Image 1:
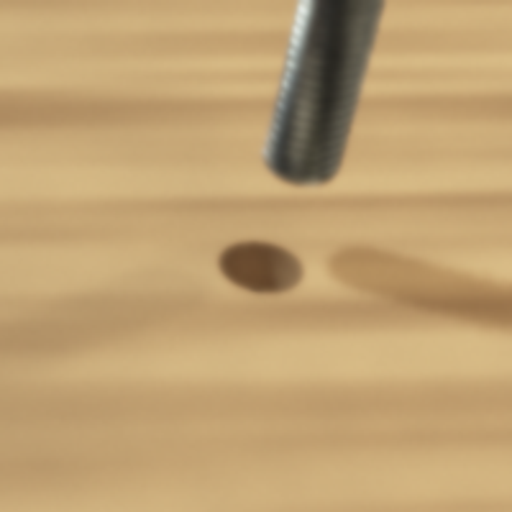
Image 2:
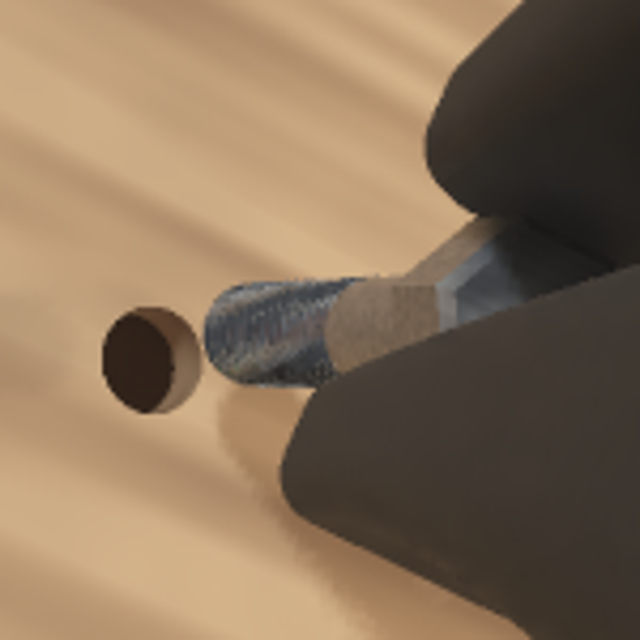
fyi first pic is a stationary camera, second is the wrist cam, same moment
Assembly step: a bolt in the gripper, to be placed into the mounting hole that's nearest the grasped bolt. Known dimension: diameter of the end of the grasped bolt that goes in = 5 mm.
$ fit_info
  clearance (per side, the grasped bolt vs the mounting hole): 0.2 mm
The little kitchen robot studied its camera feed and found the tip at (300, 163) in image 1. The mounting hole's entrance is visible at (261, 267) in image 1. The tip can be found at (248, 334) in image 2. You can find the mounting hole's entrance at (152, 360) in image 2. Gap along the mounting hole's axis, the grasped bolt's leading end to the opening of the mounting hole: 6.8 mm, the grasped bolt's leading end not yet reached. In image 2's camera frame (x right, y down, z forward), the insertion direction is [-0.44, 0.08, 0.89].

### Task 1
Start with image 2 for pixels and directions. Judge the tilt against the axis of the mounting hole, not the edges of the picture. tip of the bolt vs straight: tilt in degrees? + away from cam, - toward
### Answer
+3°
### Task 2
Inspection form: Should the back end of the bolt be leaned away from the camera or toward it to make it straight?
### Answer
The back end should be leaned 3° away from the camera.
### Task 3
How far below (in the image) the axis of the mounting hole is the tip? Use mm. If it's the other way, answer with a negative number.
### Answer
-0.3
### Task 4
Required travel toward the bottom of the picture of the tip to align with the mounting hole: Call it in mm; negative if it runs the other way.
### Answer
0.3
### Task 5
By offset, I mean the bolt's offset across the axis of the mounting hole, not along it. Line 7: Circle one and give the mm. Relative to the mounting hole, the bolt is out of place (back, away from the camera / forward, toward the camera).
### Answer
Back, away from the camera, 2.3 mm
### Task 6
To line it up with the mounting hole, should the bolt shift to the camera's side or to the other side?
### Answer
the camera's side
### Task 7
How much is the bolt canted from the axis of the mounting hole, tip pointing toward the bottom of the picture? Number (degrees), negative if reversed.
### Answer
-4
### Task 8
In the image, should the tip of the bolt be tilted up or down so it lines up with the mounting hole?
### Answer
down
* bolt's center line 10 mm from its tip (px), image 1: (333, 35)
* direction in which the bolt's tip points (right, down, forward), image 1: [-0.06, 0.66, 0.75]
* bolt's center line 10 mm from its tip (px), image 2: (332, 334)
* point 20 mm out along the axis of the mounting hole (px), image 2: (327, 324)
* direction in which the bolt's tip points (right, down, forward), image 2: [-0.40, 0.00, 0.91]
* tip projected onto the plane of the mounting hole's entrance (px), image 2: (193, 346)
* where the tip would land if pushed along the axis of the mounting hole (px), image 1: (282, 251)
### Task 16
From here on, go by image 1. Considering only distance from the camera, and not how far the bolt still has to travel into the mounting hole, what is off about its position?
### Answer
It is too far from the camera
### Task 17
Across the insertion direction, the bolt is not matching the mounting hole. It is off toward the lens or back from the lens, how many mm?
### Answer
Back from the lens, 2.1 mm.
